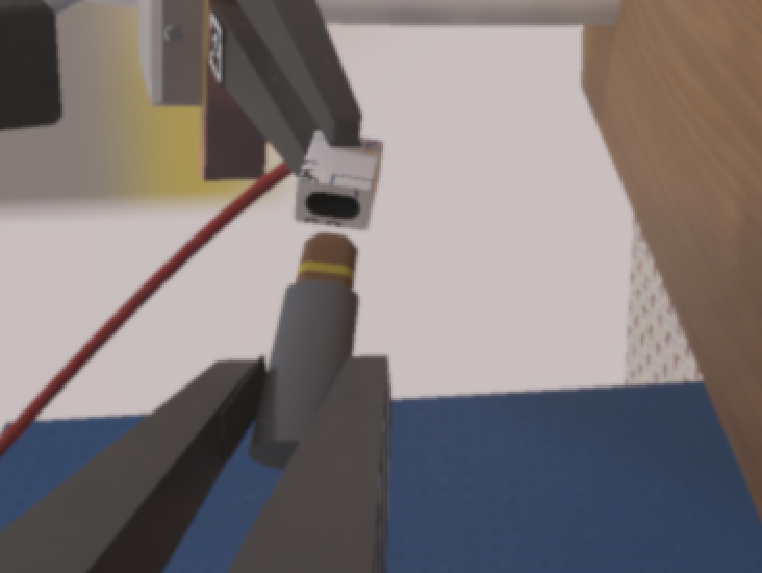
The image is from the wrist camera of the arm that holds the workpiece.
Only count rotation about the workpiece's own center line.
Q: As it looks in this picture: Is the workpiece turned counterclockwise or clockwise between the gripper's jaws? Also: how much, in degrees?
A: 14 deg clockwise
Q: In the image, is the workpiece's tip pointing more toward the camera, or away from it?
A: away
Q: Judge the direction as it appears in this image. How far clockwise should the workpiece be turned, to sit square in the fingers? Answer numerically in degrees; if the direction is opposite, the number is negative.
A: -14
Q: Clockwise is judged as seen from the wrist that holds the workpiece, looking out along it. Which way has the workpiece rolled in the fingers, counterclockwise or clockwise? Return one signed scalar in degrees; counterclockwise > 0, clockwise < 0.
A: -14
